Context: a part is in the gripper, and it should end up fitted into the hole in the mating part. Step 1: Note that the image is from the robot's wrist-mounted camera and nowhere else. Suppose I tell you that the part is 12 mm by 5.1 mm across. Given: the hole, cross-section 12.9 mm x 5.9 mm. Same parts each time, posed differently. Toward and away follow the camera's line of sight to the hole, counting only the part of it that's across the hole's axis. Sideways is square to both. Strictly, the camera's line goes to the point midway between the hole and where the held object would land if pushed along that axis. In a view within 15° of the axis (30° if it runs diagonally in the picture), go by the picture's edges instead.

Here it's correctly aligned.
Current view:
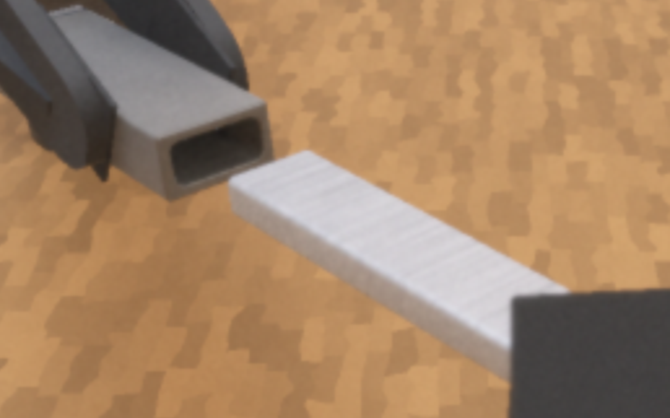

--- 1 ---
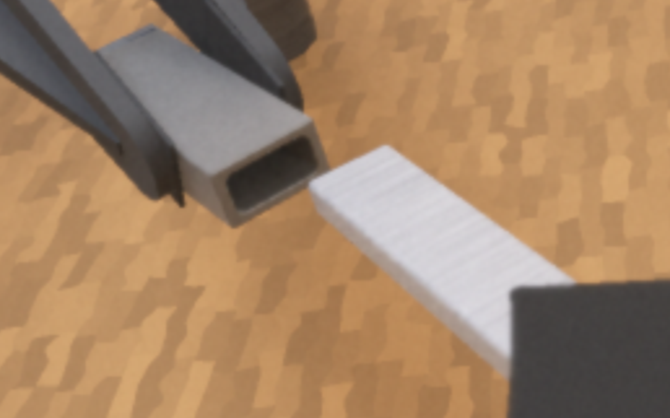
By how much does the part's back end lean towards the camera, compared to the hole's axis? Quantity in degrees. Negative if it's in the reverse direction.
6.2
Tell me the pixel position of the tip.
(354, 180)
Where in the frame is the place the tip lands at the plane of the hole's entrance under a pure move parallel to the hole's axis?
(307, 150)
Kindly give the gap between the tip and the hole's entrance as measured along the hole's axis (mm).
11.8

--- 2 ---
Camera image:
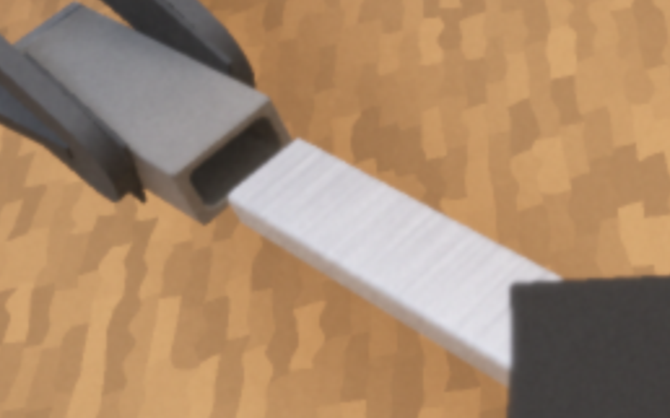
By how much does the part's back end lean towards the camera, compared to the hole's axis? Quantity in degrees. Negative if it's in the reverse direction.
0.1
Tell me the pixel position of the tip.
(272, 181)
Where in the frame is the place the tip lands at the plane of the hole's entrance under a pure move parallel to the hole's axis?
(238, 162)
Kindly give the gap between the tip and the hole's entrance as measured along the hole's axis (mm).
7.3

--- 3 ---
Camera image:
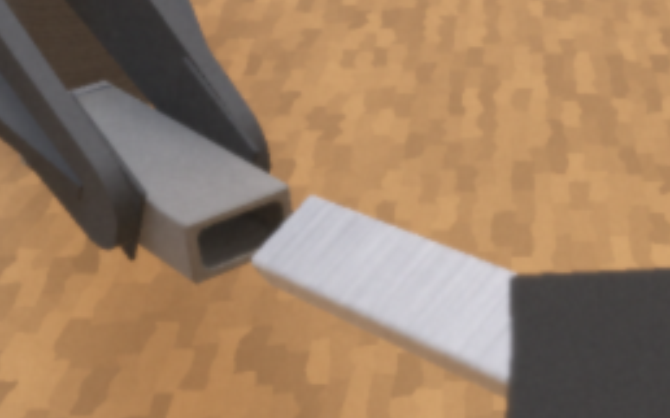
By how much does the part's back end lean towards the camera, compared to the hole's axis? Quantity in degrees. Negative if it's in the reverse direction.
7.1
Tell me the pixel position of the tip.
(292, 240)
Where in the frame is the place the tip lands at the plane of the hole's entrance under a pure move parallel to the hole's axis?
(245, 211)
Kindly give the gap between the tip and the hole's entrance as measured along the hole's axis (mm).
10.6

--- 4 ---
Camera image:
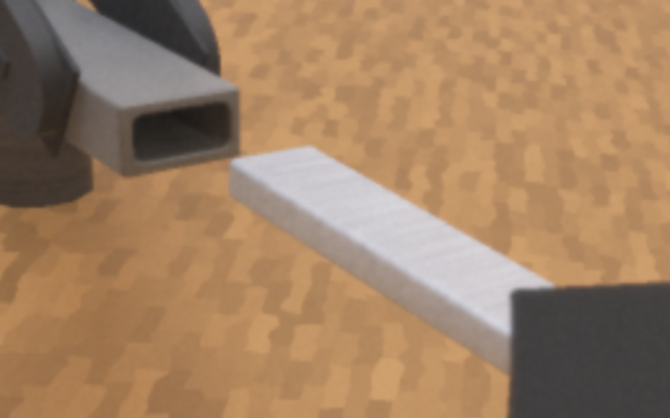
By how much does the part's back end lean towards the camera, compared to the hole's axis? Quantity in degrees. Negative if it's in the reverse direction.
-0.5
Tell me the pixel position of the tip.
(272, 172)
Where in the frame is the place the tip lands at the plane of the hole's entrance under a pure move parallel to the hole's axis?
(232, 149)
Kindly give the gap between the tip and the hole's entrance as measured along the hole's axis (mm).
8.7
